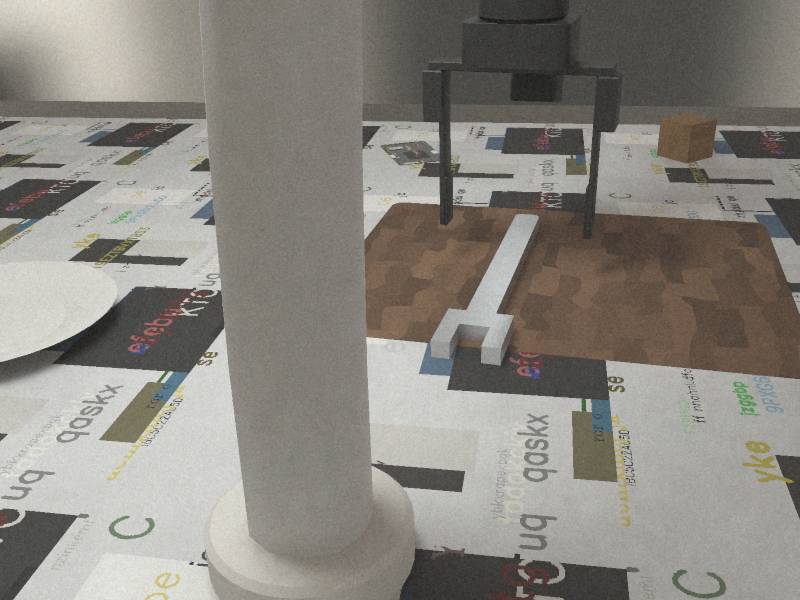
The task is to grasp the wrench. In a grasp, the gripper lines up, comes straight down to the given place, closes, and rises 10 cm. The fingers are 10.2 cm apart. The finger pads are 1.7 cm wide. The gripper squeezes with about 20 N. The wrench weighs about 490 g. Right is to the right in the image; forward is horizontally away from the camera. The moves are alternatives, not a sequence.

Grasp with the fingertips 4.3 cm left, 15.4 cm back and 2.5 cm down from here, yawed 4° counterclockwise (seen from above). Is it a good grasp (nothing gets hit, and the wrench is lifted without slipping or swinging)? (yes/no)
no

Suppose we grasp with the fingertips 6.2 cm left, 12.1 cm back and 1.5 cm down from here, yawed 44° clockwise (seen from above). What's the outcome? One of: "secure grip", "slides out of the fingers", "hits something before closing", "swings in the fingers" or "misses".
misses

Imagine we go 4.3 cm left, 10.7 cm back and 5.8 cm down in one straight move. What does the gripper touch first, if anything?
The table

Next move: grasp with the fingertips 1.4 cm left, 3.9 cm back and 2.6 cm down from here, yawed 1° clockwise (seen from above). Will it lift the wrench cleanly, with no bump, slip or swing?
Yes

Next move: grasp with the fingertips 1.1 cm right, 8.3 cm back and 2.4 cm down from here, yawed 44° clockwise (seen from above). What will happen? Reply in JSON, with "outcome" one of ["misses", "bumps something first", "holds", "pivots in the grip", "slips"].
{"outcome": "bumps something first"}

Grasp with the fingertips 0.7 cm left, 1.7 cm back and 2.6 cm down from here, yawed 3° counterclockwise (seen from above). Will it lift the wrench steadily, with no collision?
Yes.

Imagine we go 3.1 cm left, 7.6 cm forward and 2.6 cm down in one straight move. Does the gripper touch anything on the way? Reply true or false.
true

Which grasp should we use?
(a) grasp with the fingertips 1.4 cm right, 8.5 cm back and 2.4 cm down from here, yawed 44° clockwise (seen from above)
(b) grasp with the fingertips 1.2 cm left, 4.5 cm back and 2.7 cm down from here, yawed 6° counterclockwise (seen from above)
(b)

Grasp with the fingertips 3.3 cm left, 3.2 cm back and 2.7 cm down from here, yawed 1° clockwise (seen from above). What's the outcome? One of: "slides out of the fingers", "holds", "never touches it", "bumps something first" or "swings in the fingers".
holds

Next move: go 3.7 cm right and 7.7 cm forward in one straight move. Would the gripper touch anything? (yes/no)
no
